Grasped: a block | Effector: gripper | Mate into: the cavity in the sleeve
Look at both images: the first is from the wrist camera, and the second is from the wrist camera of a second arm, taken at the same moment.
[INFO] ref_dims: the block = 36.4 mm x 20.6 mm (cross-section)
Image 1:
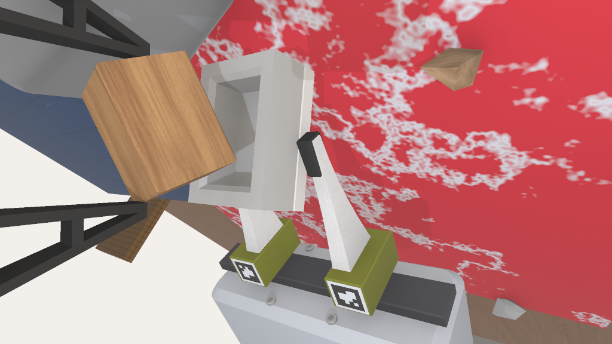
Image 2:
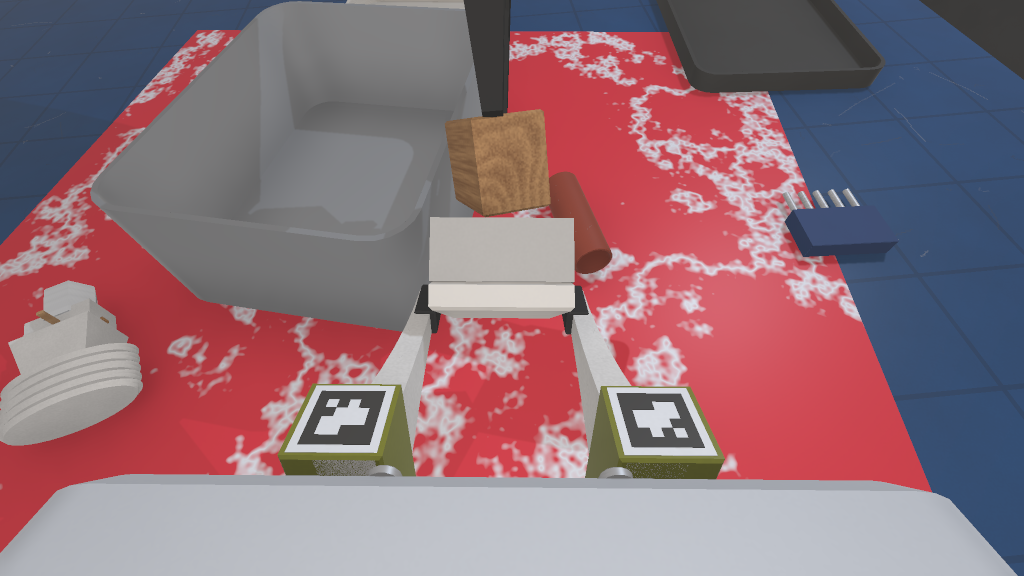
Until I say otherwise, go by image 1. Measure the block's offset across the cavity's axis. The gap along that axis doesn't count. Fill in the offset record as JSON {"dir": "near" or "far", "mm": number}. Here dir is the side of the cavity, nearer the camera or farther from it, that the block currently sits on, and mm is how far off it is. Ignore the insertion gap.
{"dir": "far", "mm": 1}

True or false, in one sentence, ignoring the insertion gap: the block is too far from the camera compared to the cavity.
True, it is too far from the camera.

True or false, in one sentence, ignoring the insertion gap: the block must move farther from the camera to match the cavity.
False, it must not move farther from the camera.

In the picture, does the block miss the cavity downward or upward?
It misses upward in the picture.

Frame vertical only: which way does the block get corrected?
Toward the bottom

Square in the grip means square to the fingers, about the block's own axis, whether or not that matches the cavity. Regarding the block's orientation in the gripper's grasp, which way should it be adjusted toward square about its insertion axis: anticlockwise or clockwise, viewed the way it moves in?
Clockwise

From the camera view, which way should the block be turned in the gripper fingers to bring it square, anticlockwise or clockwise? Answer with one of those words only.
clockwise

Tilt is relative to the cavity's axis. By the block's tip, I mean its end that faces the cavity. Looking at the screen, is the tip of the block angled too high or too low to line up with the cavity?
Too high

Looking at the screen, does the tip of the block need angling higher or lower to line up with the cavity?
Lower

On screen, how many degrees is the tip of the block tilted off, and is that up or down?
28°, up

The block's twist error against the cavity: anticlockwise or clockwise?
The twist error is anticlockwise.
